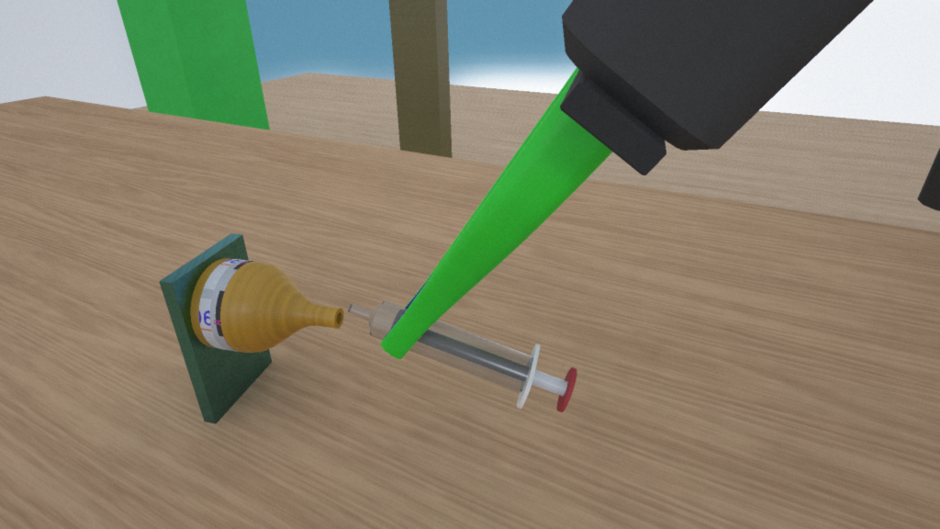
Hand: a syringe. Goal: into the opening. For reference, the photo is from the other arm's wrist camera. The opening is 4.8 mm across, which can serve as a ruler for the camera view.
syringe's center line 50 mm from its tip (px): (472, 354)
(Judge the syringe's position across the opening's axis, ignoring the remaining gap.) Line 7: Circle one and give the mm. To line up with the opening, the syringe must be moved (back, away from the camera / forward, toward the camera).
Back, away from the camera, 14 mm
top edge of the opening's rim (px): (340, 312)
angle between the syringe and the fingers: 71°
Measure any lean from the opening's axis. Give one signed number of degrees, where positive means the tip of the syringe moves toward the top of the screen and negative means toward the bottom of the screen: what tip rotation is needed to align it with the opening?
-13
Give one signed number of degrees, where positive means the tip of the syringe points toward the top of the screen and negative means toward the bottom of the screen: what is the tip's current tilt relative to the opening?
13
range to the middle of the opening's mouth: 23.2 cm
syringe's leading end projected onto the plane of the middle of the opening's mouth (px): (325, 304)
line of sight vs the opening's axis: 65°
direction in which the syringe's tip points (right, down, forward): [-0.94, -0.34, 0.07]
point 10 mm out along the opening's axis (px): (361, 321)
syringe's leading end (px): (350, 308)
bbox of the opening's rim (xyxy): [336, 312, 341, 324]
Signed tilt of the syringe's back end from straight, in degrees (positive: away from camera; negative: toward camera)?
+10°
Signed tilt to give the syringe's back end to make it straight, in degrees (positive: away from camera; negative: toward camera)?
-10°
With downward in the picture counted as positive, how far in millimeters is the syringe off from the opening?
-5 mm
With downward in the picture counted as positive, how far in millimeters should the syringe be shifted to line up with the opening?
+5 mm
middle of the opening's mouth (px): (339, 318)
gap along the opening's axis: 10 mm
